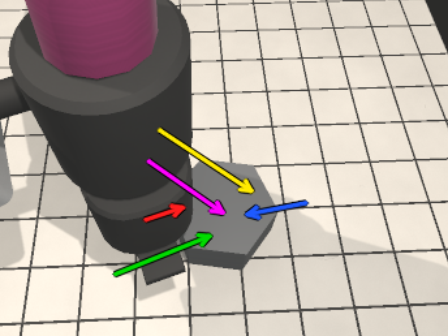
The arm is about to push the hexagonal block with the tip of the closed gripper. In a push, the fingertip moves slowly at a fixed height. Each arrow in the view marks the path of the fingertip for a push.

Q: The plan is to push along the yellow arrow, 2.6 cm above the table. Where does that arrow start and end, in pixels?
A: From [159, 130] to [251, 190]

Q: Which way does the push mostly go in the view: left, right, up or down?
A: right

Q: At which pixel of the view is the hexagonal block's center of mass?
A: [221, 214]

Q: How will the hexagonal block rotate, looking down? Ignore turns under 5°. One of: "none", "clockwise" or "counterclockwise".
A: clockwise
